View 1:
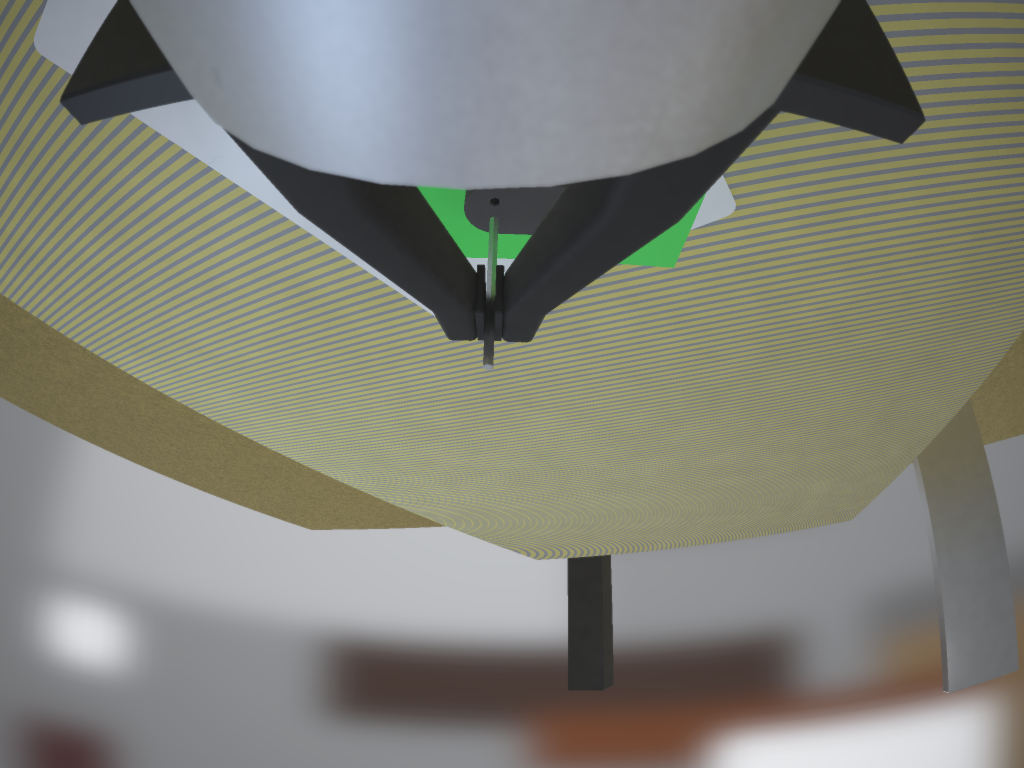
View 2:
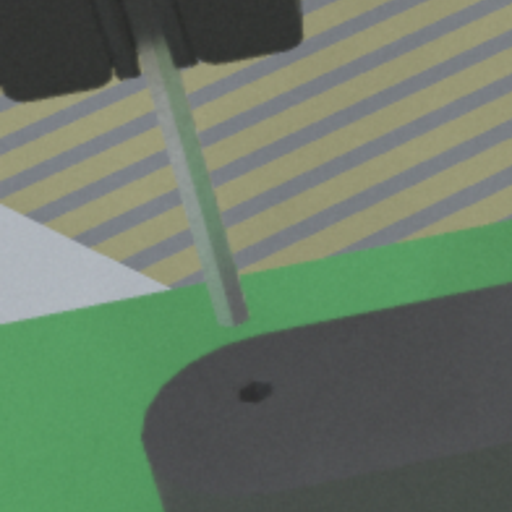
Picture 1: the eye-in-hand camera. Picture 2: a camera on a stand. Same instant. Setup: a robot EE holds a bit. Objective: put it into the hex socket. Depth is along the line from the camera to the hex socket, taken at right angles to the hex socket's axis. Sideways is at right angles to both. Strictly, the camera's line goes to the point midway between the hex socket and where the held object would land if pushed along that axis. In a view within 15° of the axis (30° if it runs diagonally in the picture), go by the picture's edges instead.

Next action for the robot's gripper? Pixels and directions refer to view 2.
It's lined up and straight, so push it straight in.
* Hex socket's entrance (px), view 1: [495, 202]
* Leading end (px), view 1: [494, 219]
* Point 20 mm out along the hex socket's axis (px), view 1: [493, 247]
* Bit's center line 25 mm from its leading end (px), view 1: [491, 281]
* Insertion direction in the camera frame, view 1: [0.01, -0.88, 0.47]
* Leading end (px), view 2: [234, 318]
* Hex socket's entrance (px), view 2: [255, 389]
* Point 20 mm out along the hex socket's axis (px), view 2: [203, 211]
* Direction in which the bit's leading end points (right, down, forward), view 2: [0.07, 0.76, 0.64]
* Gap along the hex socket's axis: 8.1 mm
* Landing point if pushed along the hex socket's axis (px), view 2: [254, 389]
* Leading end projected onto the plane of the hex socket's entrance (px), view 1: [495, 202]

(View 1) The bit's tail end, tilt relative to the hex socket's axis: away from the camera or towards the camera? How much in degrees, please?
0 deg
